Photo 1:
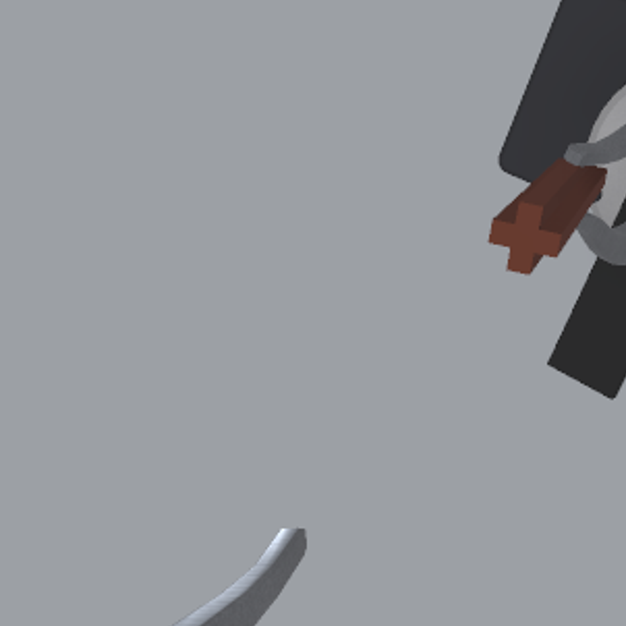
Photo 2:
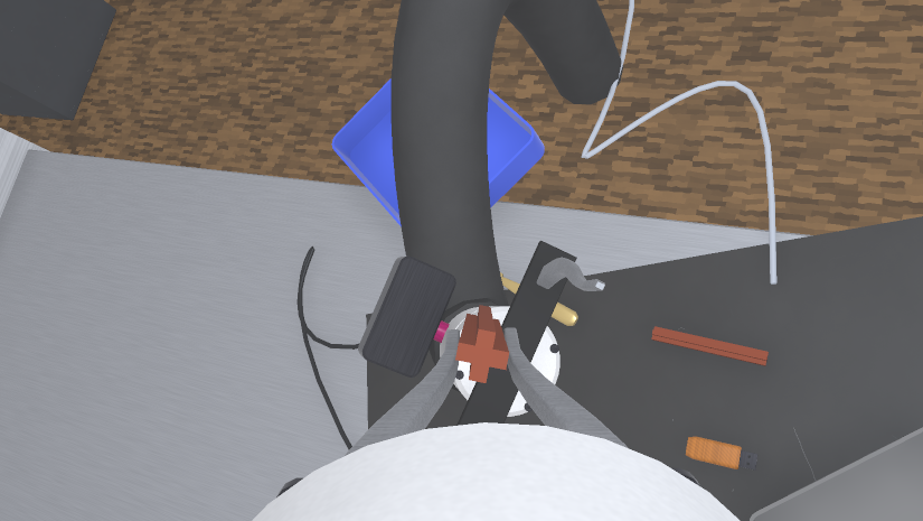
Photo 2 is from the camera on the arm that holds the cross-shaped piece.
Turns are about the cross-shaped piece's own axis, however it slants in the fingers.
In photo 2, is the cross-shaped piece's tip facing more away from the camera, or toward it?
Away

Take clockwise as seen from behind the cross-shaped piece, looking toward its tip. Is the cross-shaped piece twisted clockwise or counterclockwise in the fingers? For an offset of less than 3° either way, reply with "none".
Clockwise

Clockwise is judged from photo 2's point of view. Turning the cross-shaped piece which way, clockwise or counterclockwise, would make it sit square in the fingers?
Counterclockwise

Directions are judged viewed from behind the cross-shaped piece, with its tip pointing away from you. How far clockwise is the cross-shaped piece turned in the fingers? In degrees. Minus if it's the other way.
13

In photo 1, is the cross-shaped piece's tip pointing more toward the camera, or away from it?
Toward
